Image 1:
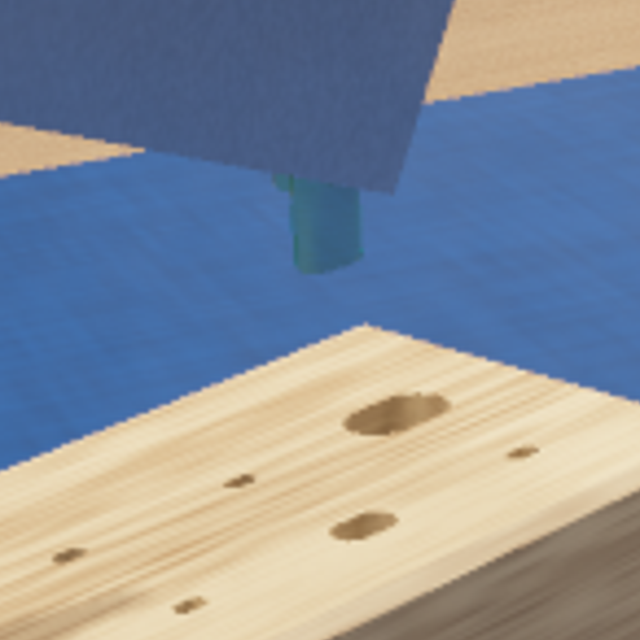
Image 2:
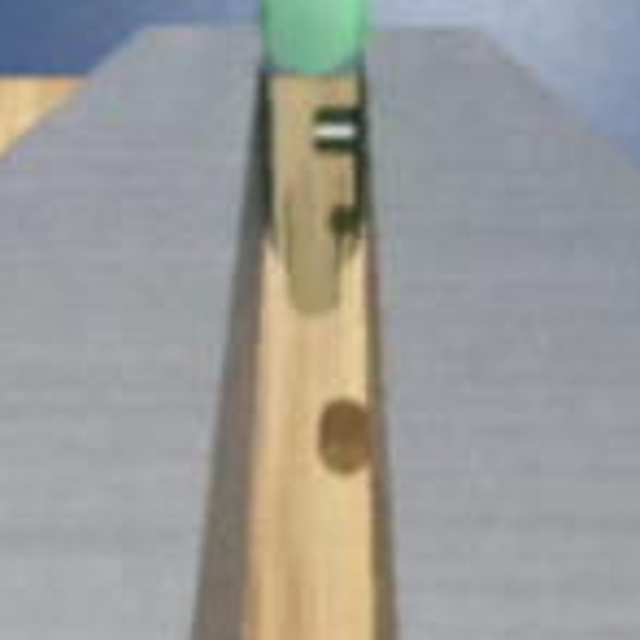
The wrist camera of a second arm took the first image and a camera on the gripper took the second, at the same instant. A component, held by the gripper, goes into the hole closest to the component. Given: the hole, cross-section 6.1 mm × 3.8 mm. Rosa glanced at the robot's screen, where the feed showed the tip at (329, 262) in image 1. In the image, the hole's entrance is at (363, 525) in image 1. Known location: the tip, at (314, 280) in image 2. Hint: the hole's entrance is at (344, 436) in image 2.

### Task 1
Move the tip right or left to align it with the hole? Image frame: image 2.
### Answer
right
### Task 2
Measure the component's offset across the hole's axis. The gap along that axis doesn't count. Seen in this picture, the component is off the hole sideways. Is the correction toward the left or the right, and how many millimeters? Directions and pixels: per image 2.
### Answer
Toward the right, 2.0 mm
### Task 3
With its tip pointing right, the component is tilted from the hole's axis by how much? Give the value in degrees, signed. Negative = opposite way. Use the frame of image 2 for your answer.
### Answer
0
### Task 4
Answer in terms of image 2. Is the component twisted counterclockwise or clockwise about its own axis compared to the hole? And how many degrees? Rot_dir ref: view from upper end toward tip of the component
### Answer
clockwise, 1 degree
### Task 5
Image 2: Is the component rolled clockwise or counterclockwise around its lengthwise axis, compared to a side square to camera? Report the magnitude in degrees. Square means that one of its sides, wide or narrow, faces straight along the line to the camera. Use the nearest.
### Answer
clockwise, 1 degree
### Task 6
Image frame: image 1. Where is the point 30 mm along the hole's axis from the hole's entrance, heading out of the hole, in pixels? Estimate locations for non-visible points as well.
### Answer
(342, 157)
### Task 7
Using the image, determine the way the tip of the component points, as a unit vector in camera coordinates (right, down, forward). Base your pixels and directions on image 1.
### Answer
[0.09, 0.89, 0.44]
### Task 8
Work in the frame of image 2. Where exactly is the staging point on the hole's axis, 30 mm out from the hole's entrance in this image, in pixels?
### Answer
(346, 204)
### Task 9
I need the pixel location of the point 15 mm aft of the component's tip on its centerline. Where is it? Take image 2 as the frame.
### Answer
(313, 145)
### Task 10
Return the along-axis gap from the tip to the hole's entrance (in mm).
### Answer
21.4 mm
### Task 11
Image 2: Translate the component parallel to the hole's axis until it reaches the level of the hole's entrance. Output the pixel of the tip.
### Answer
(316, 437)
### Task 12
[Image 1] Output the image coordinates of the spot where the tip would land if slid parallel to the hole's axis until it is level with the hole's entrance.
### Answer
(344, 519)
